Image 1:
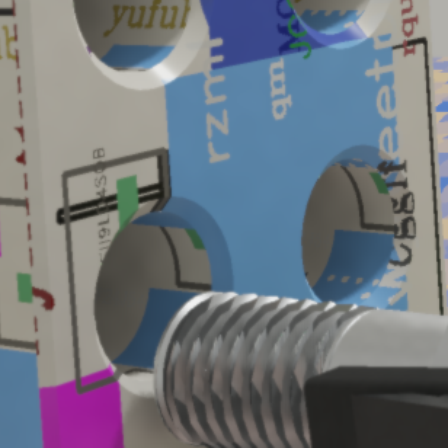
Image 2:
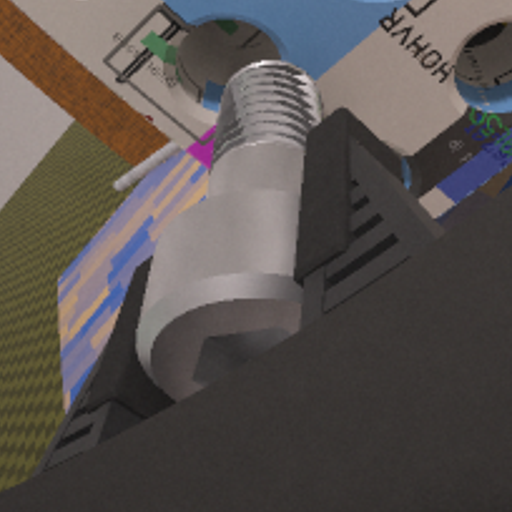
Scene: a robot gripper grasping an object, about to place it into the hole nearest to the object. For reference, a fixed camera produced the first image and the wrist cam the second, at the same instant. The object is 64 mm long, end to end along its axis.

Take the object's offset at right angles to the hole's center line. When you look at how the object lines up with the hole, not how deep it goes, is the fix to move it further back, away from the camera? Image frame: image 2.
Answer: No

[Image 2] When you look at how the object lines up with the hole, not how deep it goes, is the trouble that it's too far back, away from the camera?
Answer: Yes

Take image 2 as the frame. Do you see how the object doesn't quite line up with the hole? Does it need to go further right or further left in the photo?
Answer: It needs to go further left.

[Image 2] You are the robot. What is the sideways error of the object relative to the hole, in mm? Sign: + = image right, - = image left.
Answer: +9 mm
